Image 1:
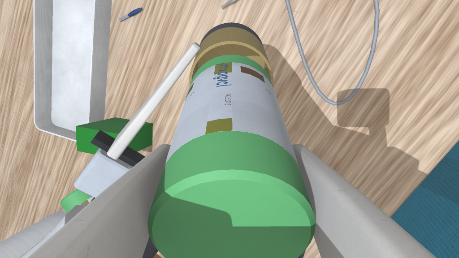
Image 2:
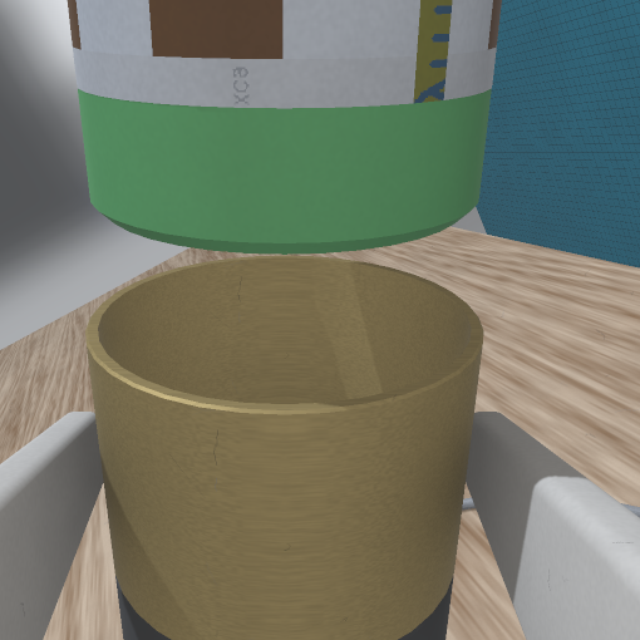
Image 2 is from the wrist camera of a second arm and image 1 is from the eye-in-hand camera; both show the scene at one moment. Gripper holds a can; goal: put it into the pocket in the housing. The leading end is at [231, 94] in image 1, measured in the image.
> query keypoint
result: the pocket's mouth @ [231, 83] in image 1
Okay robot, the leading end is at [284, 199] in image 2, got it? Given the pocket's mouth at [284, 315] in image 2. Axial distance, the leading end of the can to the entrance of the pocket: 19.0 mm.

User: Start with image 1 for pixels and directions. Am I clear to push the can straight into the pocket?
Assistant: Yes. It's lined up and straight, so slide it straight in.
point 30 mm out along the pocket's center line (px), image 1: [231, 101]
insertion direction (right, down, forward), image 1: [0.00, -0.53, 0.85]
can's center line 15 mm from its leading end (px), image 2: [284, 96]
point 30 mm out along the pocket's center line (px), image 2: [284, 124]
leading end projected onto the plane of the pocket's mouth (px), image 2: [284, 315]
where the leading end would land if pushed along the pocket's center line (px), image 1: [231, 83]
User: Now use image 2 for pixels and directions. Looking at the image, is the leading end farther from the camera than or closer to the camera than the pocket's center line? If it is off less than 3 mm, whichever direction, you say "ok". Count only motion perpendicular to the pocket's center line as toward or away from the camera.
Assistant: ok
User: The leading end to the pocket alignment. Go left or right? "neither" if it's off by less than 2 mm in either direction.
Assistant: neither
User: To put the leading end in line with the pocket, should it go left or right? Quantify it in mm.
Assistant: 0.0 mm
